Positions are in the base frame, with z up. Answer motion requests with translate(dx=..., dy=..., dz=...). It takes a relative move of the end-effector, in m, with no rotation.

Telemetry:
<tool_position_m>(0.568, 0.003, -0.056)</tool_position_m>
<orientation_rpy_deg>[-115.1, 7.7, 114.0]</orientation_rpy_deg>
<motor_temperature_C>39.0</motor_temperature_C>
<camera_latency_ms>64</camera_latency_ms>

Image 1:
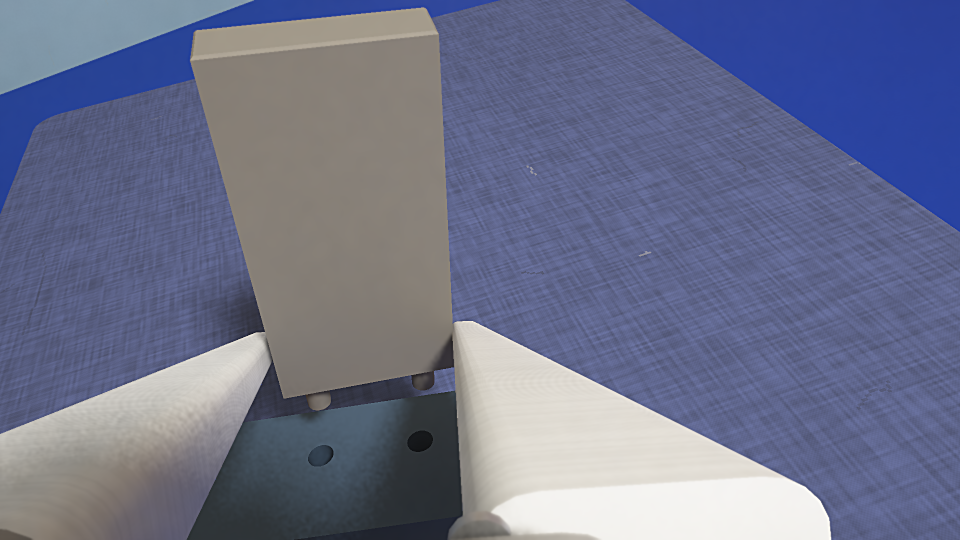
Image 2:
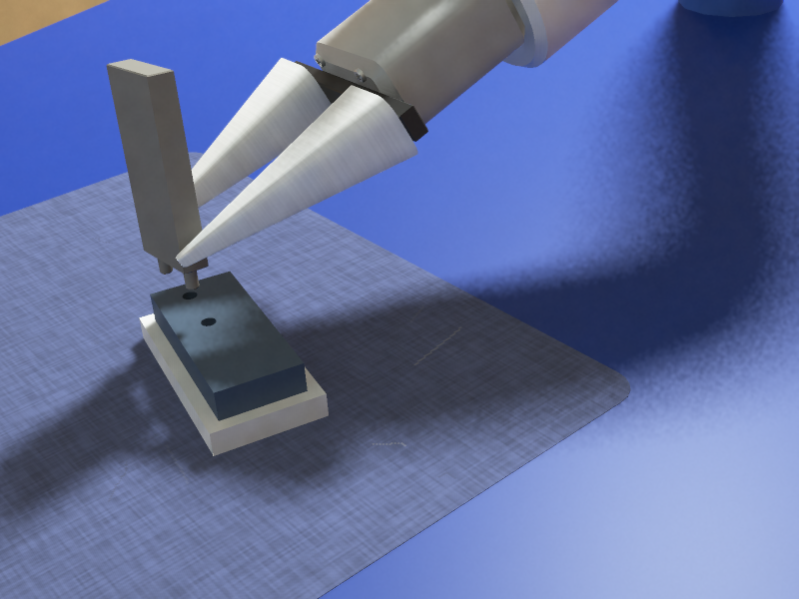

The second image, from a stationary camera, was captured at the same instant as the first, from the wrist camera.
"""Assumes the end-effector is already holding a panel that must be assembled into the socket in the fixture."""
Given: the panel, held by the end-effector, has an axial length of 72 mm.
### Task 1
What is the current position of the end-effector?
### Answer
(0.568, 0.003, -0.056)
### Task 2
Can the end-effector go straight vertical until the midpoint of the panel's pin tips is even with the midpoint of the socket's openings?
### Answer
translate(dx=0.000, dy=0.000, dz=-0.011)
